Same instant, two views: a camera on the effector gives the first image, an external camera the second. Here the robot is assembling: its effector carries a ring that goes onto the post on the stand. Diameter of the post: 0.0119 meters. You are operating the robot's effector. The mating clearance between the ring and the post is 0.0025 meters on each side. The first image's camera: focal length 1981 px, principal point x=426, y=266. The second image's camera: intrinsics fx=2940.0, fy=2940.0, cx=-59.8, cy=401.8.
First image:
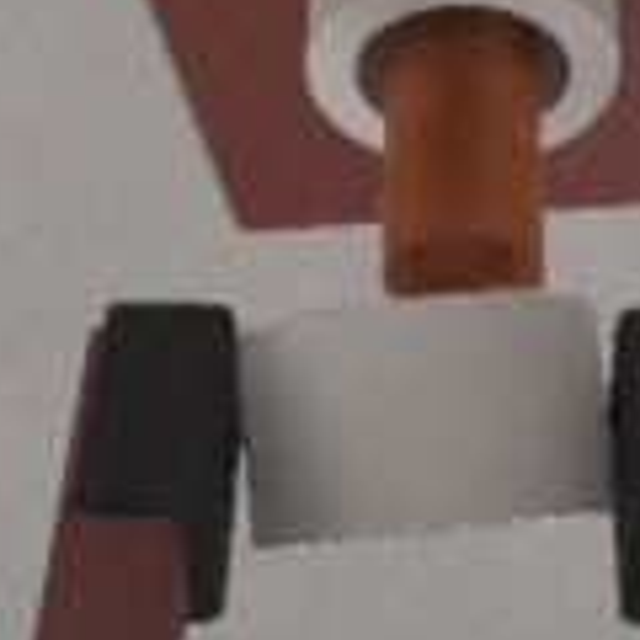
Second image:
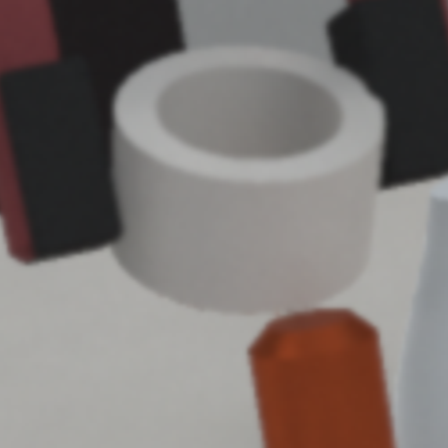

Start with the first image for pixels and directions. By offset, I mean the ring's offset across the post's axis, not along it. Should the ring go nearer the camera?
No
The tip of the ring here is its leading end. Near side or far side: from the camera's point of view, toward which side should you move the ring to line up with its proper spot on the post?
Far side
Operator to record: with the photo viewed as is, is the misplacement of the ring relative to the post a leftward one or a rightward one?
Leftward
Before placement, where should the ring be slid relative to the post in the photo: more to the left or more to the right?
It should be slid more to the right.
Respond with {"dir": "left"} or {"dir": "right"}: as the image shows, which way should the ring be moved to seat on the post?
{"dir": "right"}
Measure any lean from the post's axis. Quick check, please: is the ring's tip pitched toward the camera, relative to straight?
Yes
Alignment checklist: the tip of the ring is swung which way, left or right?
left
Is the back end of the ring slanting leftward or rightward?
It slants rightward.
